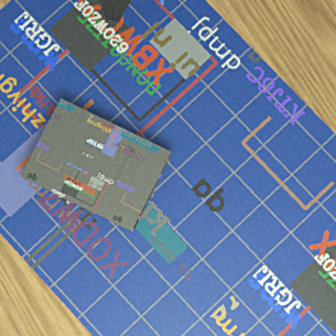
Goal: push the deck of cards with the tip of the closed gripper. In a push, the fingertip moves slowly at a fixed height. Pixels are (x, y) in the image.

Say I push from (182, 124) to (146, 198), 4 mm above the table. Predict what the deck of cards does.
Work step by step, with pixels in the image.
In the image, it goes mostly down.
The center of mass is at (97, 165).
The push's line passes right of the center of mass.
Pushing down, right of the center of mass, turns it clockwise.
Answer: It slides, and turns clockwise by about 30° (seen from above).
